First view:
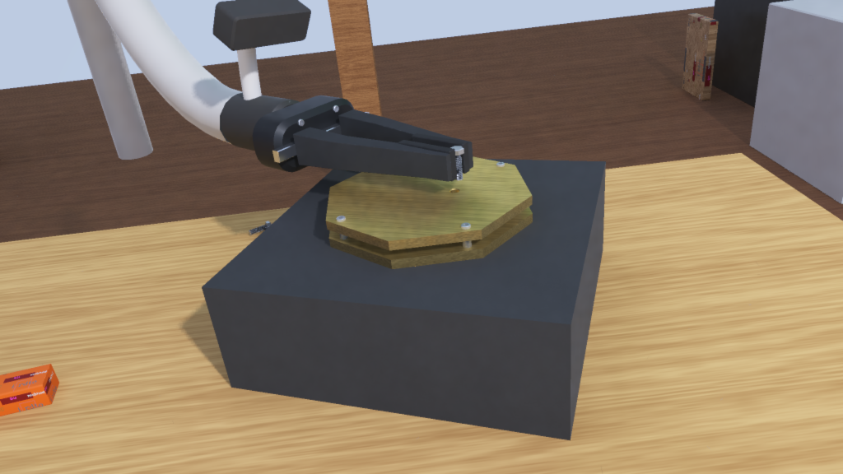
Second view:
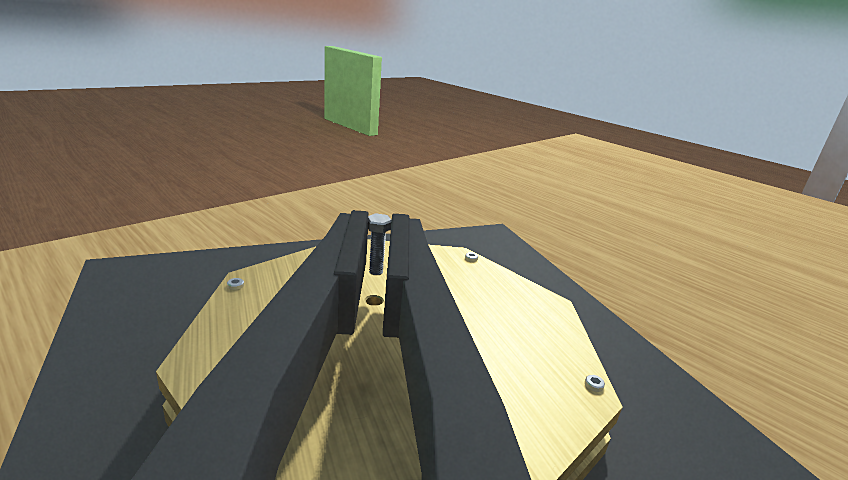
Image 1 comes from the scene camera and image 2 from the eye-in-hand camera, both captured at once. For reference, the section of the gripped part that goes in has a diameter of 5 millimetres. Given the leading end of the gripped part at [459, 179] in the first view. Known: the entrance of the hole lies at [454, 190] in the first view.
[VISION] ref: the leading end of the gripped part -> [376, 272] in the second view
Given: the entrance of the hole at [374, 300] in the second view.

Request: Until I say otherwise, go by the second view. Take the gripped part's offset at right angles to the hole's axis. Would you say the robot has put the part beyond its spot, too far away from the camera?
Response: Yes
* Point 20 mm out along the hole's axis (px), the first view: [452, 161]
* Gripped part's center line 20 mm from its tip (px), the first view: [456, 148]
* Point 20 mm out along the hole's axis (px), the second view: [377, 248]
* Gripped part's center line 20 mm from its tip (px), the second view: [379, 219]
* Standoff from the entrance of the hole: 8.7 mm
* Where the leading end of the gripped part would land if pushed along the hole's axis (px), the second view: [374, 293]
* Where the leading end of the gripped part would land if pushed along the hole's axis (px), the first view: [460, 191]
